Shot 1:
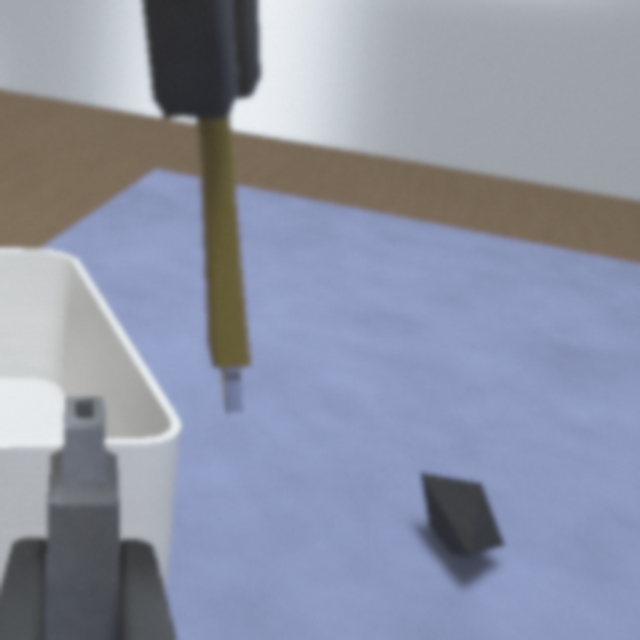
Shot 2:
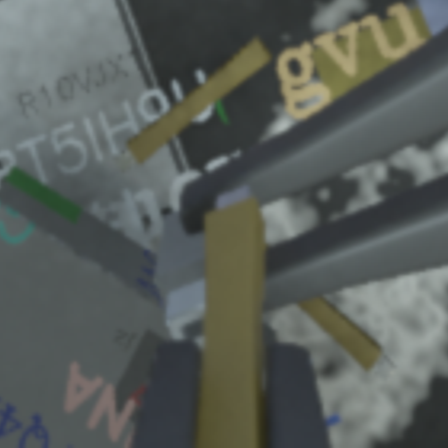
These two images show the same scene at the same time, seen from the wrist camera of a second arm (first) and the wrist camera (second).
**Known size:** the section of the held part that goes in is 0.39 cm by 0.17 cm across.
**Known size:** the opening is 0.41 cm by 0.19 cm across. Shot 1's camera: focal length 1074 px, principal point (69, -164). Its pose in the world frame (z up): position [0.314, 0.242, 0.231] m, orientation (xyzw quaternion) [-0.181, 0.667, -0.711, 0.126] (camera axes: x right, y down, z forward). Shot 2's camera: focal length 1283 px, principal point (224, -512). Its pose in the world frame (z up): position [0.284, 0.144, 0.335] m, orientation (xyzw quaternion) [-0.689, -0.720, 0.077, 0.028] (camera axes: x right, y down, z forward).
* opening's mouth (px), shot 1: (84, 409)
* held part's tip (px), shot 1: (232, 403)
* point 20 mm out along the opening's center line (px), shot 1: (86, 217)
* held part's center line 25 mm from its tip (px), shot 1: (214, 140)
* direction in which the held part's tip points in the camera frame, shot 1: [0.06, 1.00, -0.05]
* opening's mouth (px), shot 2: (198, 328)
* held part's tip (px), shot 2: (235, 198)
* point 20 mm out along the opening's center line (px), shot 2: (186, 445)
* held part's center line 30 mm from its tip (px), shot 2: (232, 385)
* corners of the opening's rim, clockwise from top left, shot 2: (179, 326), (212, 313), (218, 330), (185, 343)
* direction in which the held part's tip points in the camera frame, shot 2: [0.02, 0.01, 1.00]
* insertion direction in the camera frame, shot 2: [0.04, 0.08, 1.00]
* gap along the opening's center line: 6 mm
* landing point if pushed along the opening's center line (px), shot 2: (236, 174)
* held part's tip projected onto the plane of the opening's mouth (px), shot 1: (231, 463)
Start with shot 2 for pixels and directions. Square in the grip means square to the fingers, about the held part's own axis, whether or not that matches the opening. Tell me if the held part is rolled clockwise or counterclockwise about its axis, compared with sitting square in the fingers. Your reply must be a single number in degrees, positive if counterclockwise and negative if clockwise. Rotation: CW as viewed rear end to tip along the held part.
22.0
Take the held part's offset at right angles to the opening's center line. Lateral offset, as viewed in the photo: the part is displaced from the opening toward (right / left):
Right
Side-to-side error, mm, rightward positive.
3 mm
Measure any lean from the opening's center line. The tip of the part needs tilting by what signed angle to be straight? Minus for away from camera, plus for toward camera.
-3.7°
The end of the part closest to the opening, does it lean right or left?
It leans left.
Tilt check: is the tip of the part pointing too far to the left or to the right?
left
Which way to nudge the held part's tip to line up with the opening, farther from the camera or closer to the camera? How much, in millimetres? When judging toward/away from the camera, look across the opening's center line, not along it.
farther, 17 mm
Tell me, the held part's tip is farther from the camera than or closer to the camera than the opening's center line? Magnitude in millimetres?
closer, 17 mm
